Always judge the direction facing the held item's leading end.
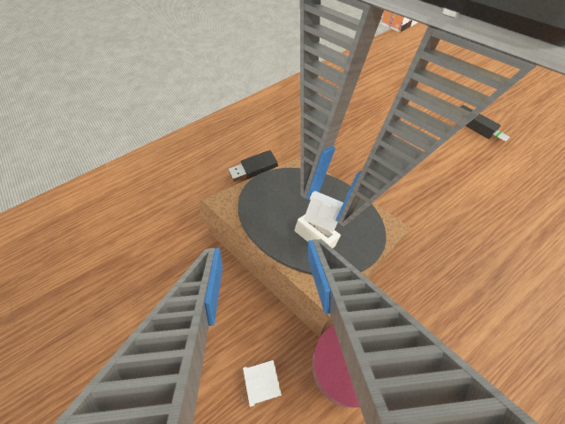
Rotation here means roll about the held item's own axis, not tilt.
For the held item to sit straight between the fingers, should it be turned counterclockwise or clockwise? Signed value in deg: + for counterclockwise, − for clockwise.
21
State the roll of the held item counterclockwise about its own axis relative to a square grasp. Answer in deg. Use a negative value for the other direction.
-21
